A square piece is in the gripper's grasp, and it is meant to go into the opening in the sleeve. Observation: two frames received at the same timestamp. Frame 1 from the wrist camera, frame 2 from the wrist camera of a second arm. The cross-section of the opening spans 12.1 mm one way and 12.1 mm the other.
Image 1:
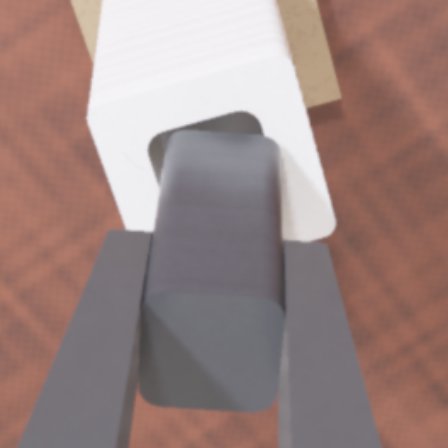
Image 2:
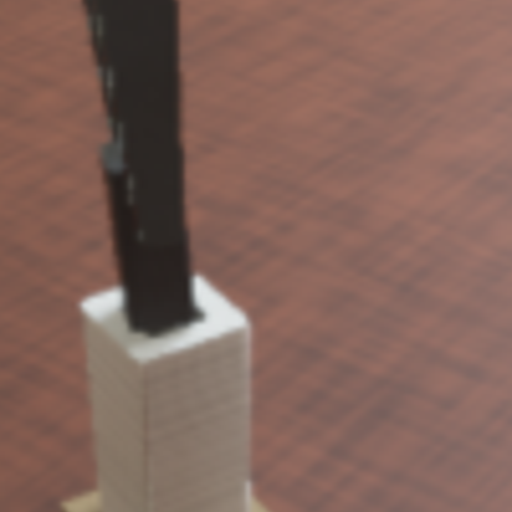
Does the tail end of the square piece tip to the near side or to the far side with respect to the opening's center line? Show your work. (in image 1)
If it were straight, the square piece would be seen about 26° from end-on
It's seen about 29° from end-on
Its tail end leans 29 - 26 = 3° to the far side, so its leading end points to the near side
Answer: far side
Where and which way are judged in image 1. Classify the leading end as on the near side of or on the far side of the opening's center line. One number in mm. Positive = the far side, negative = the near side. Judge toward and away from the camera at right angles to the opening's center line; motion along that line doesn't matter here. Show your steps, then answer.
Image 1: leading end at (221, 183), opening at (215, 172)
Image 2: leading end at (159, 311), opening at (164, 312)
Let g be the gap along the axis, d the offset away from image 1's camera, and s the offset to the right in image 1
s ≈ 0.6 mm
In image 1 it looks 1.2 mm out along the axis: 0.43 g + 0.9 d = 1.2
In image 2 it looks 0.2 mm out along the axis: 0.84 g - 0.16 d - 0.52 s = 0.2
Solving: g = 0.8 mm, d = 1.0 mm
Answer: 1.0
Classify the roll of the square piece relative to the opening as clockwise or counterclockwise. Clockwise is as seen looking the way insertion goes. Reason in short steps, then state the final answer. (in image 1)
Across its leading end, its midline runs from (164, 180) to (278, 187)
Matched to the opening, that would run from (166, 196) to (277, 170)
So it's rolled about 19° clockwise
Answer: clockwise
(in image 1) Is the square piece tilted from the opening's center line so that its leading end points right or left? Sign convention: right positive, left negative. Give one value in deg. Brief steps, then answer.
Leading end at (221, 183)
20 mm back along its center line: (214, 291)
If it were straight, that would be at (231, 282)
The difference has a component of 17.4 px left
At about 11.19 px/mm, that's 17.4 / 11.19 = 1.6 mm
Its tail end leans asin(1.6 / 20) = 5° that way, so its leading end points right
Answer: 5
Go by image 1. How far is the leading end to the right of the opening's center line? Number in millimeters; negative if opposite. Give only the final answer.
0.6
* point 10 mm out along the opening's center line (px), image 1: (218, 217)
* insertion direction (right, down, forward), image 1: [-0.08, -0.44, 0.89]
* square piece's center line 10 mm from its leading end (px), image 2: (152, 259)
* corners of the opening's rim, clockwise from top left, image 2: (115, 307), (176, 286), (213, 318), (150, 340)
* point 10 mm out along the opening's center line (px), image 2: (161, 262)
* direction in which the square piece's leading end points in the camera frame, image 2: [0.06, 0.84, 0.54]
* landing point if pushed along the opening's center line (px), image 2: (159, 315)
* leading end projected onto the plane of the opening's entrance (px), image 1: (221, 180)
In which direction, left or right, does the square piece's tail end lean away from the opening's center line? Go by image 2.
left
